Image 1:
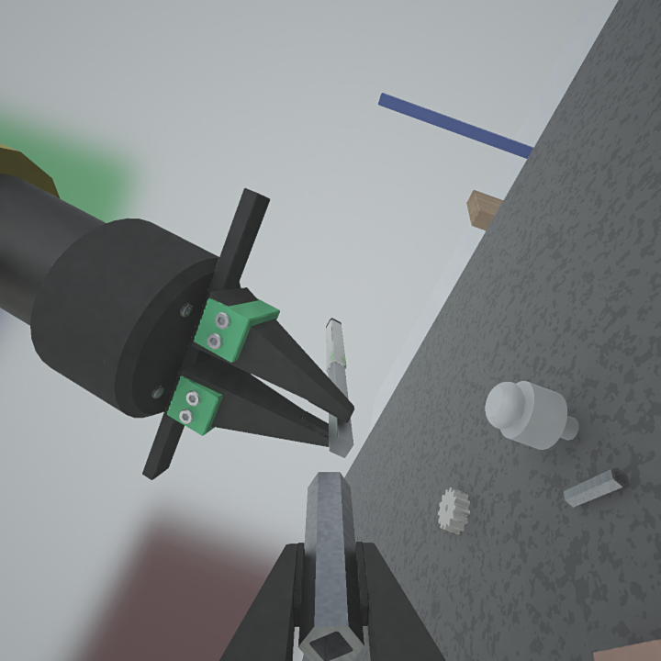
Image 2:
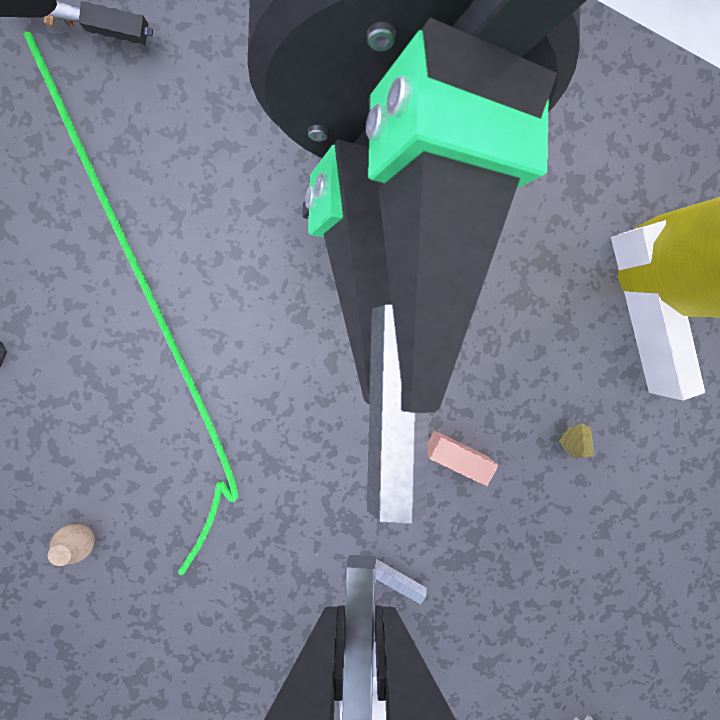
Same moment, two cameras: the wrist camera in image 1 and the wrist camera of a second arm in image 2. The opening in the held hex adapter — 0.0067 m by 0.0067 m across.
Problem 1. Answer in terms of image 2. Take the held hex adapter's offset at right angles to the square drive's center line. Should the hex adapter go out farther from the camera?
Yes
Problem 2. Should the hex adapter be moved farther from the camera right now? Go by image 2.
Yes
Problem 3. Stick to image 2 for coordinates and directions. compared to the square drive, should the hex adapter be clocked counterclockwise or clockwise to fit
counterclockwise
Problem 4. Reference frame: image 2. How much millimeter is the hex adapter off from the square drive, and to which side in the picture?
7.4 mm to the right
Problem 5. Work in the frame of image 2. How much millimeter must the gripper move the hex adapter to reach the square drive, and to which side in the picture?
7.4 mm to the left
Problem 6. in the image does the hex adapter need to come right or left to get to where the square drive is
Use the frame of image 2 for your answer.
left
